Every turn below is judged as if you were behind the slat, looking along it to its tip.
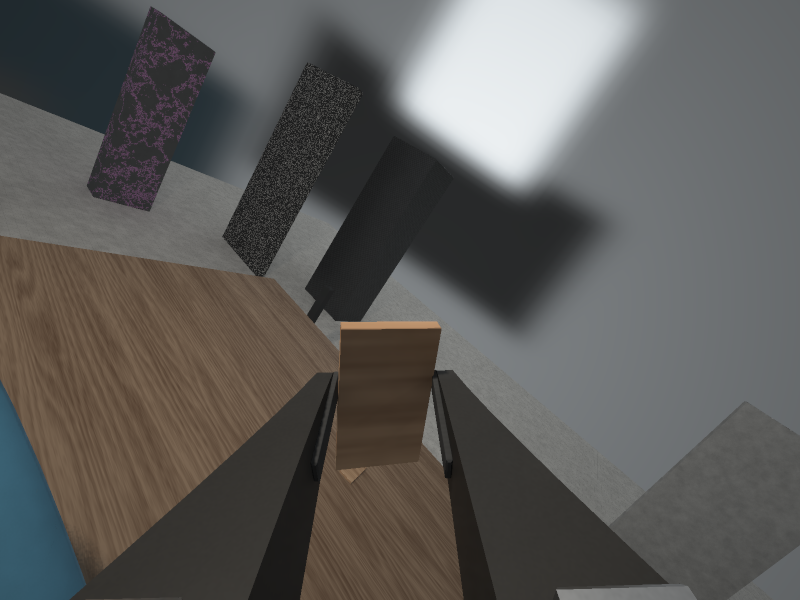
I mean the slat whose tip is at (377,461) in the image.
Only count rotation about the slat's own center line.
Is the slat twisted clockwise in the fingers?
no
